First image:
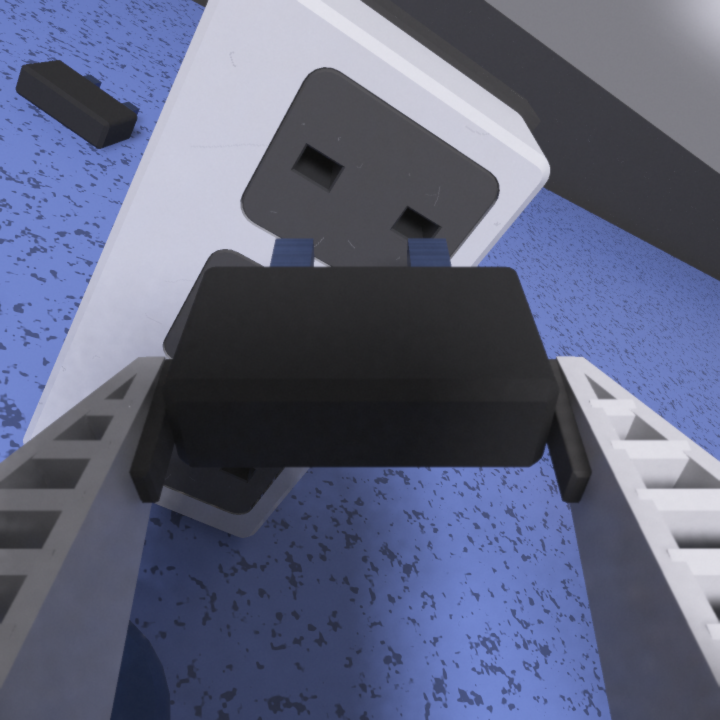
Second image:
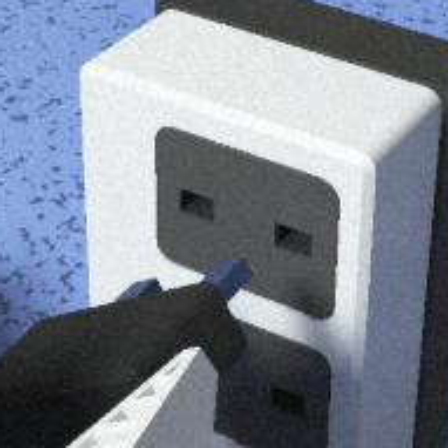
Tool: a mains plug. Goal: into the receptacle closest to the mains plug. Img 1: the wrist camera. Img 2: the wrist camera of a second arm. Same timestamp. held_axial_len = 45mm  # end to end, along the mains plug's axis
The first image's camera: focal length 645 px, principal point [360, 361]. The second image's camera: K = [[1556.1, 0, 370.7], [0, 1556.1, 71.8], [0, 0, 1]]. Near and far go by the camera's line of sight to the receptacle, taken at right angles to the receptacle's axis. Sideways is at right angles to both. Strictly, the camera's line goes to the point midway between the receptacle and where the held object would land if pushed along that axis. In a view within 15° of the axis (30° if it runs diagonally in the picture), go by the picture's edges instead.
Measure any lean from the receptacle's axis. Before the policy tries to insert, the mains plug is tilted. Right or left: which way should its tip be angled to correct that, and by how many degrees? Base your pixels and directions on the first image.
Right, 1.9 degrees

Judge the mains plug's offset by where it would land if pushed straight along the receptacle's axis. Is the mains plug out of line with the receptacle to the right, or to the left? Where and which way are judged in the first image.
left

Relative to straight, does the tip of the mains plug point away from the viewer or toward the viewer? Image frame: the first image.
toward

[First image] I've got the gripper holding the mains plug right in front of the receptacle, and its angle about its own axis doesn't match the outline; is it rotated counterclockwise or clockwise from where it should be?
It's rotated 31.9° counterclockwise from where it should be.

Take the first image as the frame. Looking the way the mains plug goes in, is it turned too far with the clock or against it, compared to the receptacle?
Against it

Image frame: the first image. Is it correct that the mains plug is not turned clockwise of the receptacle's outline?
Yes

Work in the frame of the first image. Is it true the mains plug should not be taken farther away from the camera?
Yes

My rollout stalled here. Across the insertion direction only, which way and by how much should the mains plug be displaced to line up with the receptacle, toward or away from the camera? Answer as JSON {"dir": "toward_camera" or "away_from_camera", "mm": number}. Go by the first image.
{"dir": "toward_camera", "mm": 1}
